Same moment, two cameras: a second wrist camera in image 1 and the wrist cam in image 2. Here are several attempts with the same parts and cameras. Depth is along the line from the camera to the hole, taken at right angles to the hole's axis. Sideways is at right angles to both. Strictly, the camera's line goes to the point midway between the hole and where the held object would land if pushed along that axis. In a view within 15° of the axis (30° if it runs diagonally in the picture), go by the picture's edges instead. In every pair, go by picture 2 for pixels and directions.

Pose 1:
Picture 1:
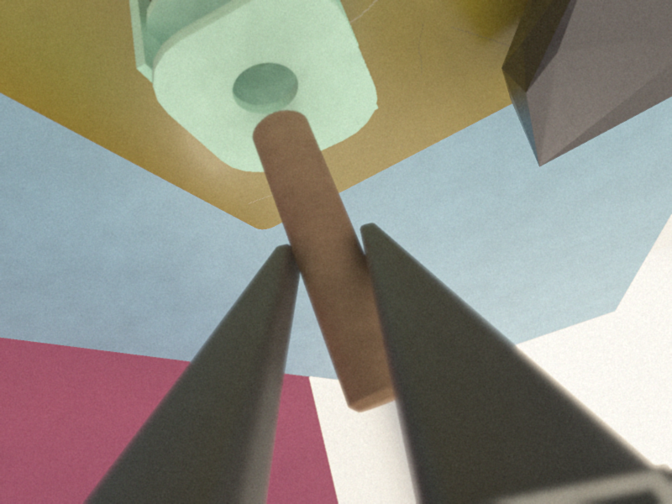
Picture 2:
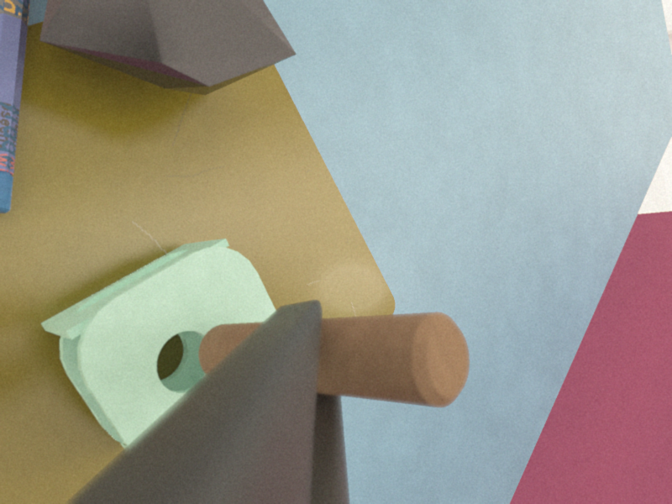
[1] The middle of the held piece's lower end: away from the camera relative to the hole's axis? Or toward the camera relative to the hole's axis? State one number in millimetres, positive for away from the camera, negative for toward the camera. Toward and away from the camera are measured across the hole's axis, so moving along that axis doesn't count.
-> 7.3

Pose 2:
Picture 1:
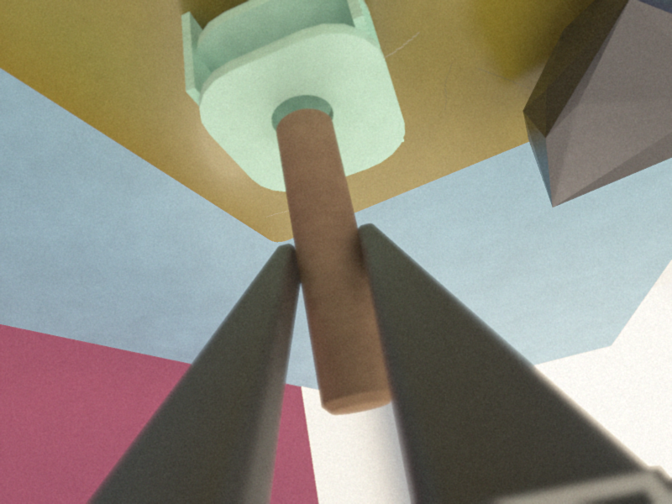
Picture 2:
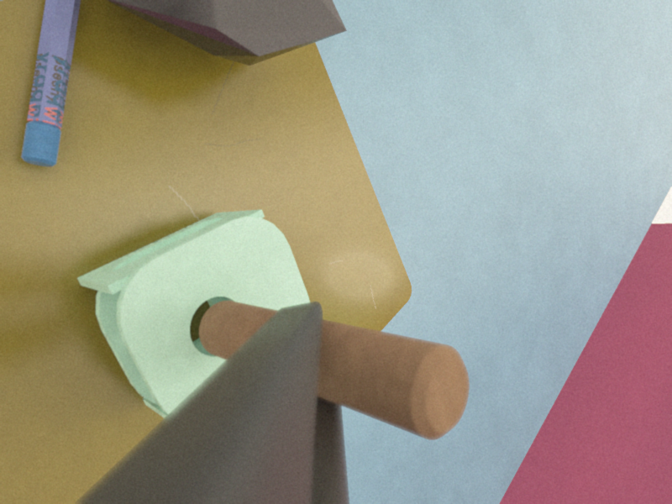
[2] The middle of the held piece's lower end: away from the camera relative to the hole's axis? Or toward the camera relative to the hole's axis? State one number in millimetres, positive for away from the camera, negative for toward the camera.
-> 0.0
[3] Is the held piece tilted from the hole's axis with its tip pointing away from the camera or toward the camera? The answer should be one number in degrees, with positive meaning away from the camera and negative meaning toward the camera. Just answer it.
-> 0

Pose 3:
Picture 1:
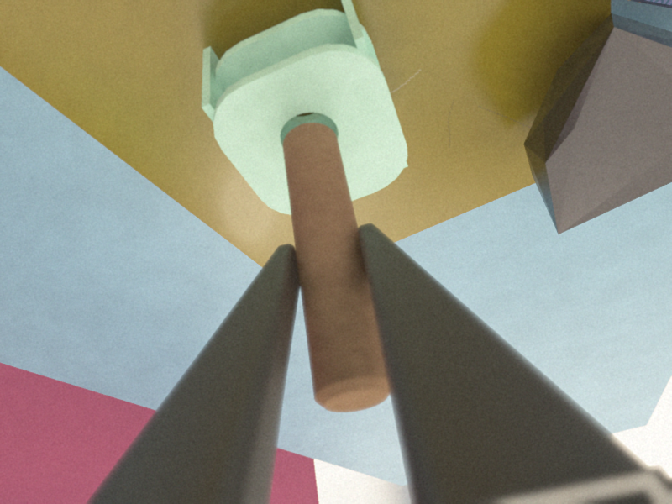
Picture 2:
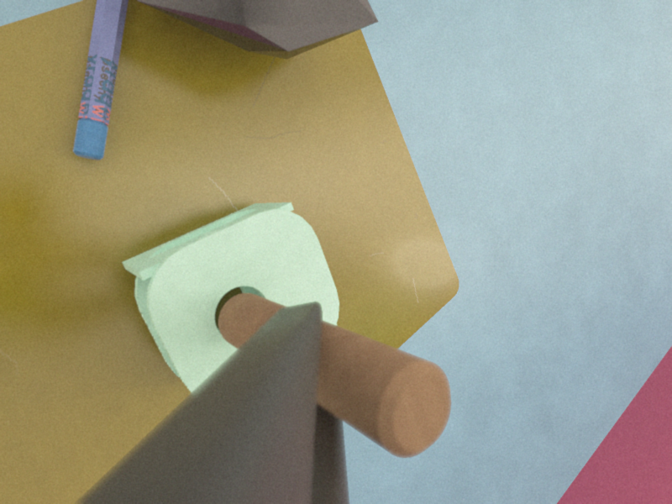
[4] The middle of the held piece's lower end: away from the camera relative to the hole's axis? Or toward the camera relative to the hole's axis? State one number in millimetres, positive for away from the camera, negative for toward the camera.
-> -1.4
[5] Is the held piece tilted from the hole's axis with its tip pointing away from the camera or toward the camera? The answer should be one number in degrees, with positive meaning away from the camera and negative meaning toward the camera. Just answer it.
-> 0
